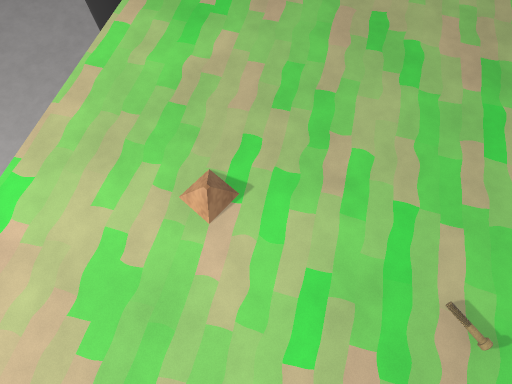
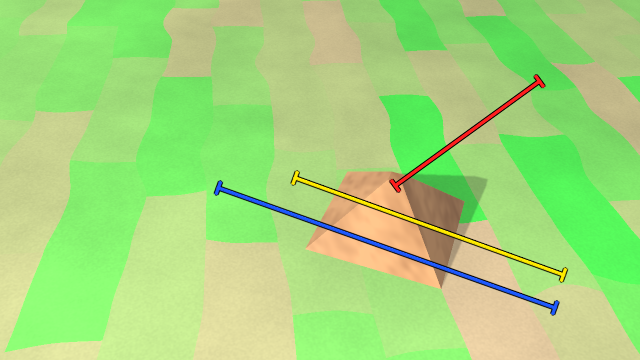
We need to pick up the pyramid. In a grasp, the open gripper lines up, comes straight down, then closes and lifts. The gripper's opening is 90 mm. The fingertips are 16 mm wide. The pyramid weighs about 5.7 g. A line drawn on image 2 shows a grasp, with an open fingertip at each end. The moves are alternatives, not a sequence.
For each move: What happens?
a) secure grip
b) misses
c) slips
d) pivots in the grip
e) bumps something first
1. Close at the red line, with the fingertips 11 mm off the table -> e
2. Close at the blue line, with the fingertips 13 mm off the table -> b
